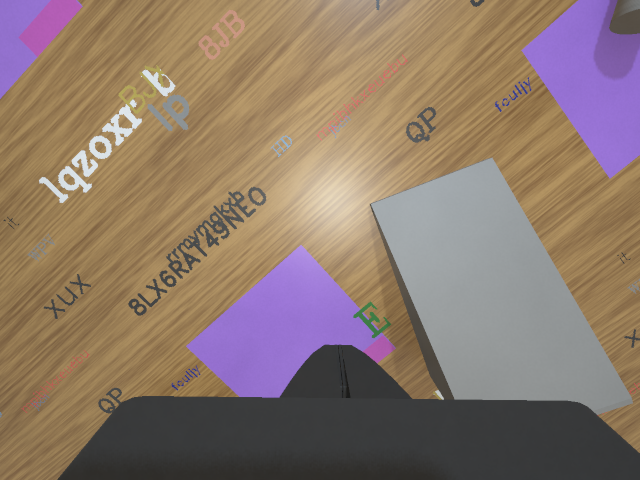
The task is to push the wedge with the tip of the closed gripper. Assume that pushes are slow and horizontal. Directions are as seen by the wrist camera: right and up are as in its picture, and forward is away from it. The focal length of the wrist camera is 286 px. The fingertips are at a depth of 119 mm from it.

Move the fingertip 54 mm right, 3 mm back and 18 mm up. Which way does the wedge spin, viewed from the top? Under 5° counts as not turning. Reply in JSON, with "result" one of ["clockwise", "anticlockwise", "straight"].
{"result": "straight"}
